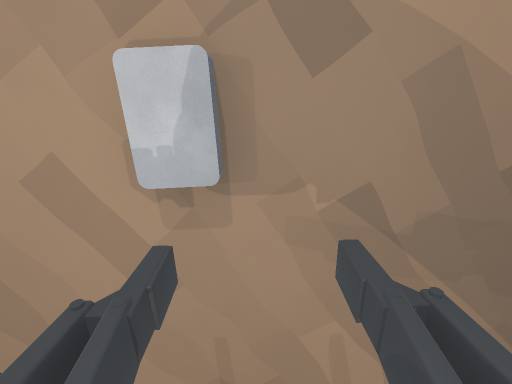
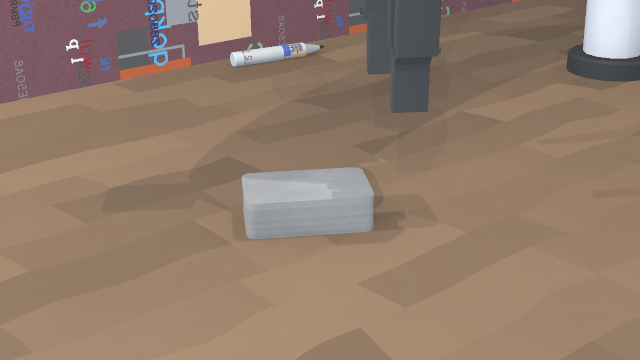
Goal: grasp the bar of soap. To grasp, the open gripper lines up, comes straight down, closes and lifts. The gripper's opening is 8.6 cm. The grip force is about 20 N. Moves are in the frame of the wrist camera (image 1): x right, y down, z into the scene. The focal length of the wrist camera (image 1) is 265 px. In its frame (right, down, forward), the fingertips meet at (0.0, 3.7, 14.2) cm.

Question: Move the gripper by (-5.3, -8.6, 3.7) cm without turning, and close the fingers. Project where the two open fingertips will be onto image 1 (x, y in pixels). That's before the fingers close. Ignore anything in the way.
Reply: (113, 121) and (241, 117)

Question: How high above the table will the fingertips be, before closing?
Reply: 0.7 cm

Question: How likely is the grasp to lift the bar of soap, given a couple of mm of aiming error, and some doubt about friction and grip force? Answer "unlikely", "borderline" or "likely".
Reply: likely
